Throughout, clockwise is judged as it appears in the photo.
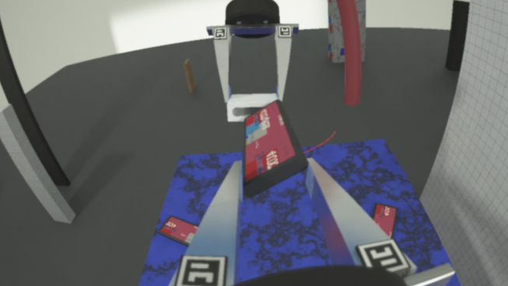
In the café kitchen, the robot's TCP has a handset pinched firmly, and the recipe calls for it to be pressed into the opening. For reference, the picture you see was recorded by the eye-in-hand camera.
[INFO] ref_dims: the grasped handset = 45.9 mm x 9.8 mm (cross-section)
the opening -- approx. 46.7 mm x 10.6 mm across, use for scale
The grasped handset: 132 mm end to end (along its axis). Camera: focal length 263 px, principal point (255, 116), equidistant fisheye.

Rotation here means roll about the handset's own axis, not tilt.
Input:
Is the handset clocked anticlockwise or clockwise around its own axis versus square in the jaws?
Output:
anticlockwise
